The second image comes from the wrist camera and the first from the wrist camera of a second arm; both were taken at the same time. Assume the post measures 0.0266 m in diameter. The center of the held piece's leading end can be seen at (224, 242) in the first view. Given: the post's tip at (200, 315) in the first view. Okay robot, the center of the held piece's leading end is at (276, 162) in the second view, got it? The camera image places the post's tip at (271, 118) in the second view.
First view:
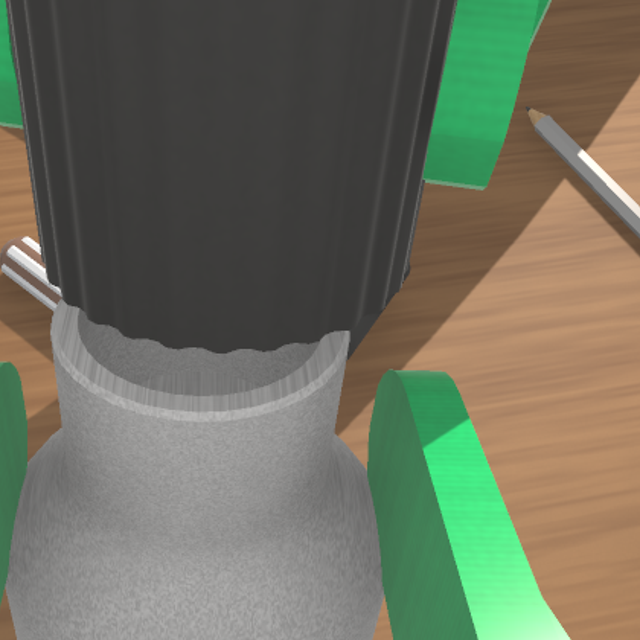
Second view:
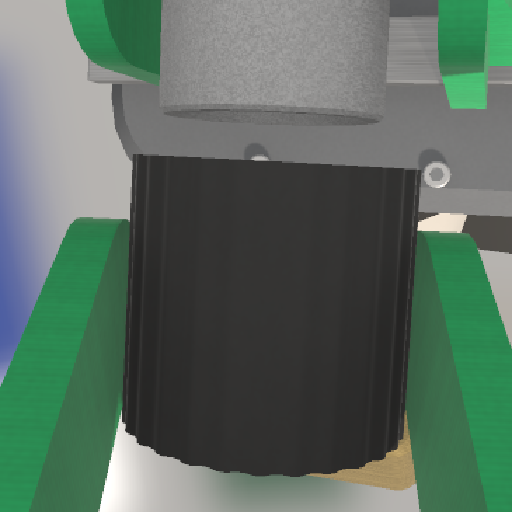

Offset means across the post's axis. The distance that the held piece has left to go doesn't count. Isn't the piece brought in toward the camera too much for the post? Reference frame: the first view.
No
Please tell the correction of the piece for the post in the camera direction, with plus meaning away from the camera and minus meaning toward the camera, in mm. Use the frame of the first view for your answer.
-4.1 mm
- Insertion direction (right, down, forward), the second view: [0.04, -1.00, -0.07]
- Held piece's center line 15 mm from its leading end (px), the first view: (228, 72)
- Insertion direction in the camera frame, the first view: [-0.01, 0.77, 0.63]
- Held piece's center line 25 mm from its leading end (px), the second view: (264, 378)
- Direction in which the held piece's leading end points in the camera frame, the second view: [0.05, -1.00, -0.07]
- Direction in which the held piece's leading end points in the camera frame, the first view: [0.00, 0.78, 0.63]
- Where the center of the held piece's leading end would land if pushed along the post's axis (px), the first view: (222, 290)
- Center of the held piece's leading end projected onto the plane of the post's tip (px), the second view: (278, 116)
